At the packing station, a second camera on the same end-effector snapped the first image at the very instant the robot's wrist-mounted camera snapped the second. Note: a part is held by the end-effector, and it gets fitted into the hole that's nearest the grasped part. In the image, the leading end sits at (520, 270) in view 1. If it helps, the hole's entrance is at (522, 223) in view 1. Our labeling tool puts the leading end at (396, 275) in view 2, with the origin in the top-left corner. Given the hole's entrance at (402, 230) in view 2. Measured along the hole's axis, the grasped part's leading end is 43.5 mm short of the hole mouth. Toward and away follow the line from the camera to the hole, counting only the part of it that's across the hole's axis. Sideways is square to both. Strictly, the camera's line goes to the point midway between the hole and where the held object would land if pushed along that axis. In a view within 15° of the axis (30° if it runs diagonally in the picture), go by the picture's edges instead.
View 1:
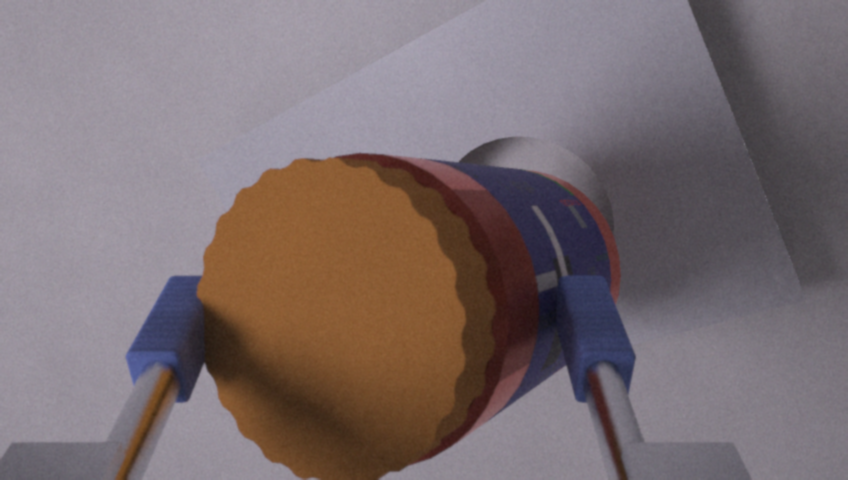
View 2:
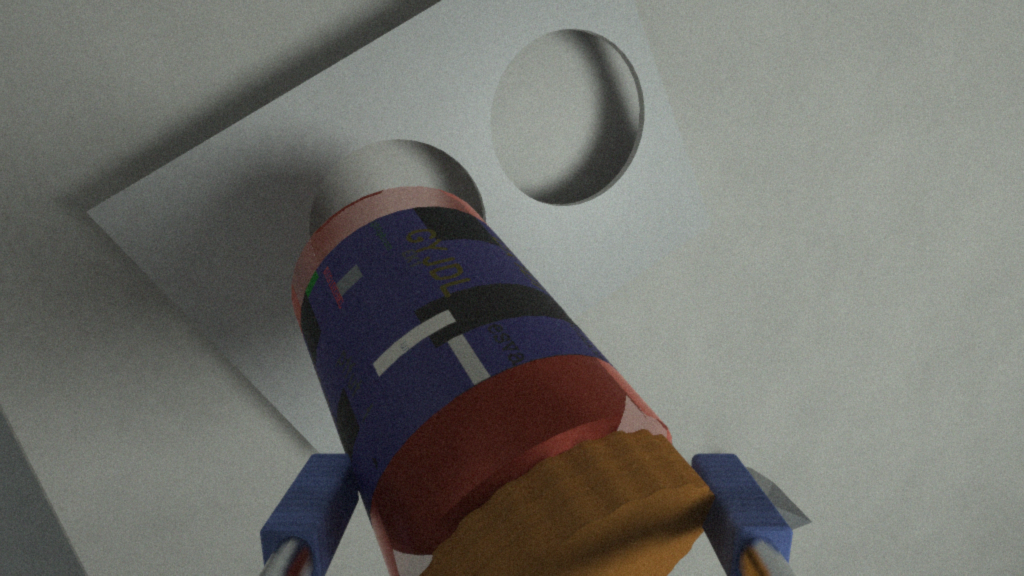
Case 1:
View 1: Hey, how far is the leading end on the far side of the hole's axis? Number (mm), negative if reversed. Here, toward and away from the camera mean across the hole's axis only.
-6

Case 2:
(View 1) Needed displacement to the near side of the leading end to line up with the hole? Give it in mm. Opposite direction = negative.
-6

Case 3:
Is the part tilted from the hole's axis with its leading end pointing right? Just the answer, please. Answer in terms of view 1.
Yes

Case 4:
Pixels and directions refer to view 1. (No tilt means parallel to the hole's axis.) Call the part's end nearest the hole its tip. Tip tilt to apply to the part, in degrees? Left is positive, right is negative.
+16°

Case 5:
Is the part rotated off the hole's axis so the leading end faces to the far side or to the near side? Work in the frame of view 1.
Far side

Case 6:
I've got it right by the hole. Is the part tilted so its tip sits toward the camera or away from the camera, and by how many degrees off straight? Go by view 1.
Tip away from the camera, 13°
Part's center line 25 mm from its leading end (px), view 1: (488, 278)
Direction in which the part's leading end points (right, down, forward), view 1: [0.47, -0.05, 0.88]
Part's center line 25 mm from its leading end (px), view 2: (428, 327)
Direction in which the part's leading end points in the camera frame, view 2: [-0.47, -0.59, 0.66]
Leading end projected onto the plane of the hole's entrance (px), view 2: (378, 239)
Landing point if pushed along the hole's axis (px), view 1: (547, 219)

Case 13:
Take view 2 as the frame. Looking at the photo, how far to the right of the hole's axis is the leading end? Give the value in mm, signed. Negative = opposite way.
-9

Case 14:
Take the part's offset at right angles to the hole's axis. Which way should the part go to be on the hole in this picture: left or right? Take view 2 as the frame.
right

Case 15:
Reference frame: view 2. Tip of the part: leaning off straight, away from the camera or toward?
Toward

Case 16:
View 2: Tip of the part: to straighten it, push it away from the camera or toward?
Away
